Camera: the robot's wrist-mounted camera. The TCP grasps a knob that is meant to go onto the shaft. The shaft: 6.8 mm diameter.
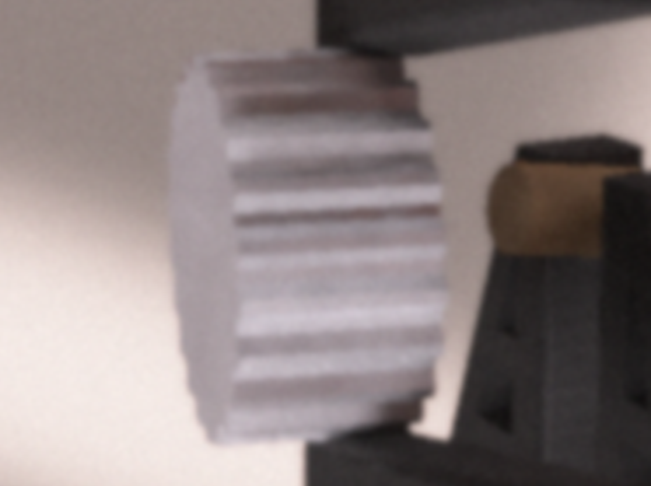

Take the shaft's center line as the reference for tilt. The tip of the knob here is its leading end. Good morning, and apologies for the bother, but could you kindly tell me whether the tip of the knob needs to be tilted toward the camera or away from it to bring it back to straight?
Away

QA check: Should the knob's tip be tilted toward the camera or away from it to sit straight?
The tip should be tilted 12° away from the camera.

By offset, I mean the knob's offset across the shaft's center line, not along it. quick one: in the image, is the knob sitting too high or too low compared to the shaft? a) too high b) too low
b

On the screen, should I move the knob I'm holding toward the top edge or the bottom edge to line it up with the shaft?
top

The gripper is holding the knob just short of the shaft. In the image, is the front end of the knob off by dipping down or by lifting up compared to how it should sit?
up

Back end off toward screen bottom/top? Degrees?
Toward screen bottom, 5°

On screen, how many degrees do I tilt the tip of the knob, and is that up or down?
5°, down

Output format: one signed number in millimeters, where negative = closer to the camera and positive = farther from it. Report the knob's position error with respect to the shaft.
-1.5

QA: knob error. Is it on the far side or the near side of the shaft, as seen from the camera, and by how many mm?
Near side, 1.5 mm
